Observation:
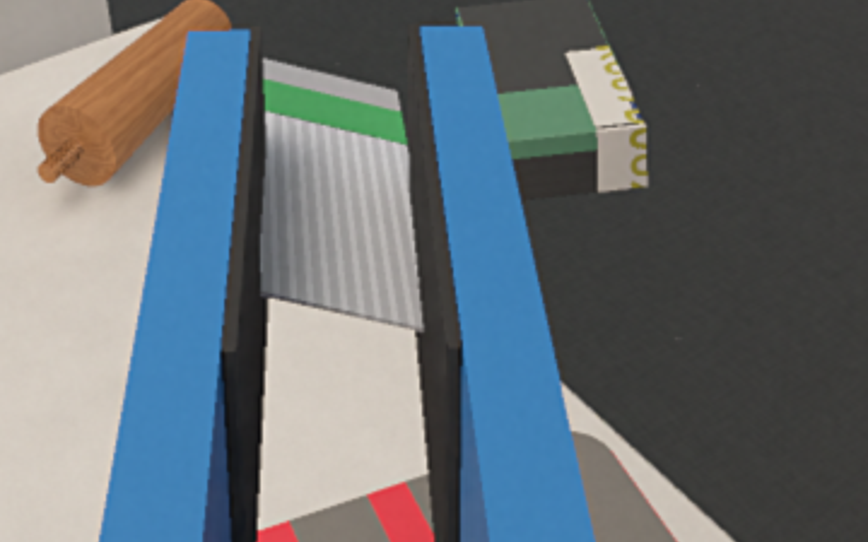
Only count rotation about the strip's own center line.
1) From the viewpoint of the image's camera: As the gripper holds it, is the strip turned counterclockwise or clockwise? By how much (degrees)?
Clockwise, 18°
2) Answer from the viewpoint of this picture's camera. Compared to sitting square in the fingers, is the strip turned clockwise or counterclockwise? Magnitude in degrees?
Clockwise, 18°
